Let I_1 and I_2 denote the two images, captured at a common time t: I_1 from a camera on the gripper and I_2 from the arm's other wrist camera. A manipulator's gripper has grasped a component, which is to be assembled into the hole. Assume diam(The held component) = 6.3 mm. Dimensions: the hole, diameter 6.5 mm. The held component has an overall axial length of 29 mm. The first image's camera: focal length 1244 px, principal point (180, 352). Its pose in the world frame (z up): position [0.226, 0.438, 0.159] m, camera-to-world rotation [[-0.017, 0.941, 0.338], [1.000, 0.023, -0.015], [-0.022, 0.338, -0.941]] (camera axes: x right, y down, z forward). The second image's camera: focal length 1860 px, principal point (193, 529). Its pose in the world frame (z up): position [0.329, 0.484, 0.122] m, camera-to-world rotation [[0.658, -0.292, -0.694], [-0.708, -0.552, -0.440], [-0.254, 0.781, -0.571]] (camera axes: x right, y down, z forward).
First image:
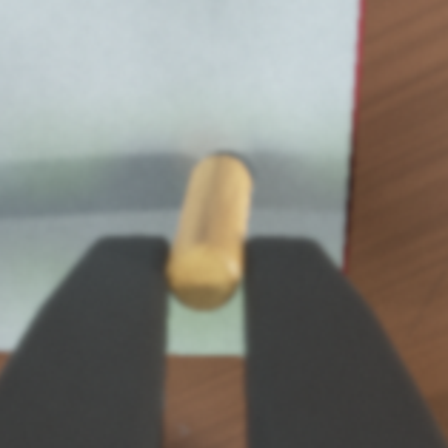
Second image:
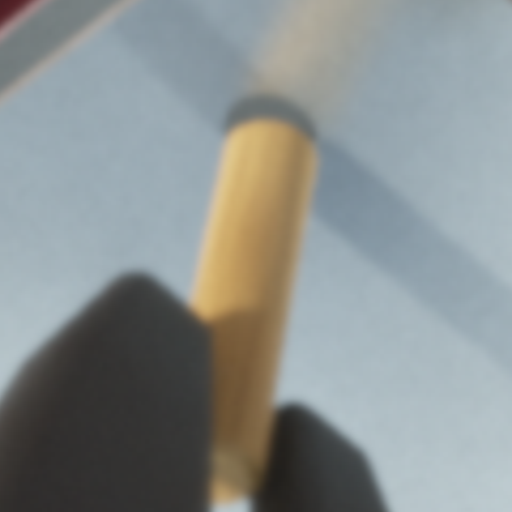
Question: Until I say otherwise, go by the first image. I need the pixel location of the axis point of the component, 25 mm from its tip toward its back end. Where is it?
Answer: (205, 265)
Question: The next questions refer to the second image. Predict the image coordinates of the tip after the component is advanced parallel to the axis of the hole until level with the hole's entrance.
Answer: (276, 137)
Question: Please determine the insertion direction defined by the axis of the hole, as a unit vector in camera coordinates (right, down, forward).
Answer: [0.25, -0.78, 0.57]
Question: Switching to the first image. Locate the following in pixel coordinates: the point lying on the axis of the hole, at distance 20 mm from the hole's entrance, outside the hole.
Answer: (228, 224)
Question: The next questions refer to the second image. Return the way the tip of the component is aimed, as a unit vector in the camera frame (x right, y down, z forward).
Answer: [0.16, -0.78, 0.60]
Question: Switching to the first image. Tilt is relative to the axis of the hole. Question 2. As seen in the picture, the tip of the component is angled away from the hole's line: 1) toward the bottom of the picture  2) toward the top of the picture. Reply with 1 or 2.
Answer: 2
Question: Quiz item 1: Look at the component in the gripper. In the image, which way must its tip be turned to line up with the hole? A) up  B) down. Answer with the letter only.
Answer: B
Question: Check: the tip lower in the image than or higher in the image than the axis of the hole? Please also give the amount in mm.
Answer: 0 mm
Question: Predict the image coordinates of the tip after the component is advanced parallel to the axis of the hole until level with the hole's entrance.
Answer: (220, 179)
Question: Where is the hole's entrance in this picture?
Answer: (225, 179)
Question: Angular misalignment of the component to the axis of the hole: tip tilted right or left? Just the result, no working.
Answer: Right
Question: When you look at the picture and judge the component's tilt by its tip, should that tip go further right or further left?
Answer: The tip should go further left.
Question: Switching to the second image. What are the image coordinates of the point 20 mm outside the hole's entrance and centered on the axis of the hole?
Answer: (196, 345)
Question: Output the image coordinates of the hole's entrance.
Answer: (270, 132)
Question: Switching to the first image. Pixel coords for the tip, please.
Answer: (220, 182)
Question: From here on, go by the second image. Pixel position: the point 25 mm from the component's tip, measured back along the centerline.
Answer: (217, 429)
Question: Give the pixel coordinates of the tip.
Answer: (271, 152)
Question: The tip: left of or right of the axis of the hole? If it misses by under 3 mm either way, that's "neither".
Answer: neither
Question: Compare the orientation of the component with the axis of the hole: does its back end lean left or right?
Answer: Right
